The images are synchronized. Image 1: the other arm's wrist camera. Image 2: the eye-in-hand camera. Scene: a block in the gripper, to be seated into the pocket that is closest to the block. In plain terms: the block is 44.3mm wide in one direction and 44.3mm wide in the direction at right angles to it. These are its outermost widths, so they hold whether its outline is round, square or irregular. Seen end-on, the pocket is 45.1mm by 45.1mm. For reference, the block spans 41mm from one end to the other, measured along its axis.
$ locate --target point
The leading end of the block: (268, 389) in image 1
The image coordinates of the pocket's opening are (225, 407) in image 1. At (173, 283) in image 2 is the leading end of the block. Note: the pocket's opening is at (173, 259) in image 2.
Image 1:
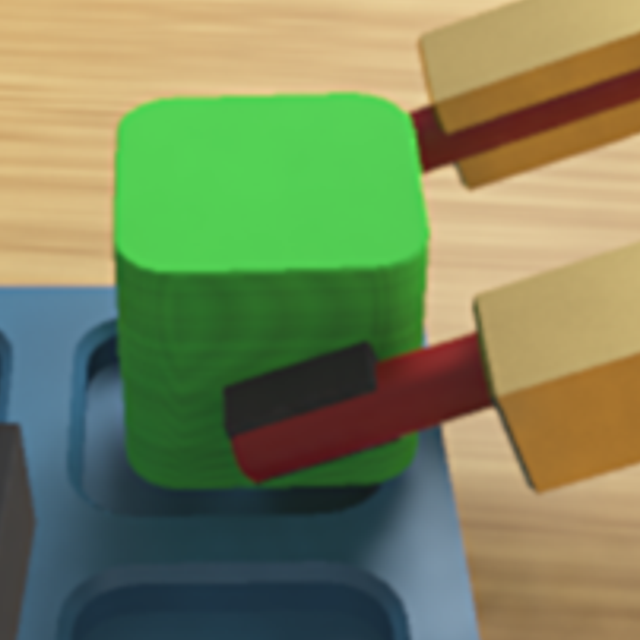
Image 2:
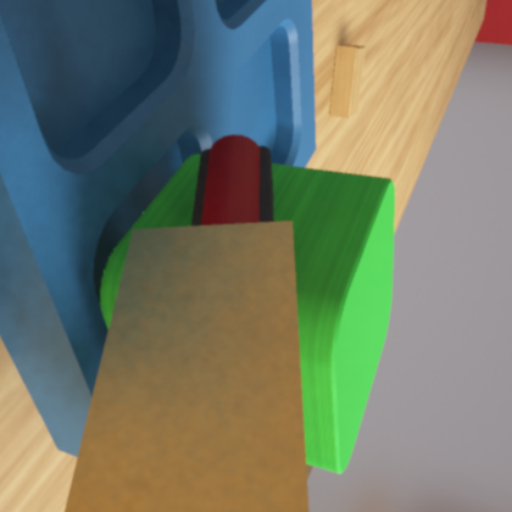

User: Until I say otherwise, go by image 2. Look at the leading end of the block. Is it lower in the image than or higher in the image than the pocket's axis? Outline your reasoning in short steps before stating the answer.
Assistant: Leading end at (173, 283), pocket at (173, 259)
Gap along the axis ≈ 3.8 mm
Pushed straight in, it lands at (157, 279)
Its miss has a component of 23.2 px toward the bottom of the picture
Scale that way ≈ 4.68 px/mm
Offset = 23.2 / 4.68 = 5.0 mm
Answer: lower

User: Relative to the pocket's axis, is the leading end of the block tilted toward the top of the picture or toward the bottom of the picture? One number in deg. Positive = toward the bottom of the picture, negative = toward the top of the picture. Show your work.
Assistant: Leading end at (173, 283)
30 mm back along its center line: (310, 312)
If it were straight, that would be at (310, 317)
The difference has a component of 5.3 px toward the top of the picture
At about 5.22 px/mm, that's 5.3 / 5.22 = 1.0 mm
Its rear end leans asin(1.0 / 30) = 2° that way, so its leading end points toward the bottom of the picture
Answer: +2

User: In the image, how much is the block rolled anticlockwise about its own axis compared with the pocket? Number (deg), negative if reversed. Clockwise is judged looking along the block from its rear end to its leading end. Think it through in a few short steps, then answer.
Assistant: Across its leading end, its midline runs from (120, 363) to (215, 220)
Matched to the pocket, that would run from (120, 363) to (215, 220)
So it's rolled about 0°
Answer: 0

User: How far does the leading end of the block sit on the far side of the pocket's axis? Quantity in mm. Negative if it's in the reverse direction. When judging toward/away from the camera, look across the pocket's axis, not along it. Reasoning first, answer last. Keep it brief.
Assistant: Image 2: leading end at (173, 283), pocket at (173, 259)
Image 1: leading end at (268, 389), pocket at (225, 407)
Let g be the gap along the axis, d the offset away from image 2's camera, and s the offset downward in image 2
s ≈ 5.0 mm
In image 2 it looks 1.3 mm out along the axis: 0.89 g + 0.45 d - 0.01 s = 1.3
In image 1 it looks 6.8 mm across the axis (right is positive): -0.68 d + 0.73 s = 6.8
Solving: g = 3.9 mm, d = -4.6 mm
Answer: -4.6
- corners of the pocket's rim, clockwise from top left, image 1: (87, 321), (356, 318), (379, 504), (77, 508)
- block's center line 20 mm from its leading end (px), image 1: (267, 291)
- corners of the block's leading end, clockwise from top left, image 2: (200, 141), (228, 286), (146, 430), (89, 279)
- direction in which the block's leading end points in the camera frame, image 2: [-0.93, -0.15, 0.35]
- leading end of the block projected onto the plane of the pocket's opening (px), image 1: (267, 407)
